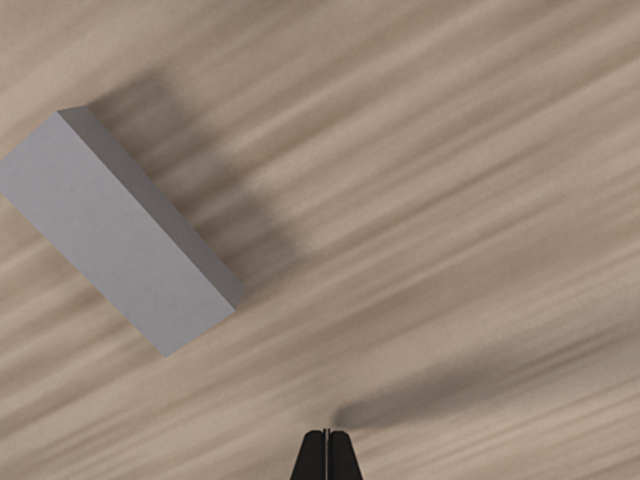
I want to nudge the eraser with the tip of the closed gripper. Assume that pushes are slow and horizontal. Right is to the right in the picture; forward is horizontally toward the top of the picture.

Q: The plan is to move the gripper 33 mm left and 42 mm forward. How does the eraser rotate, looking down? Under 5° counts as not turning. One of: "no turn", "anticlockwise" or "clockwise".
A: no turn

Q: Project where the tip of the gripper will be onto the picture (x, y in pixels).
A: [191, 299]
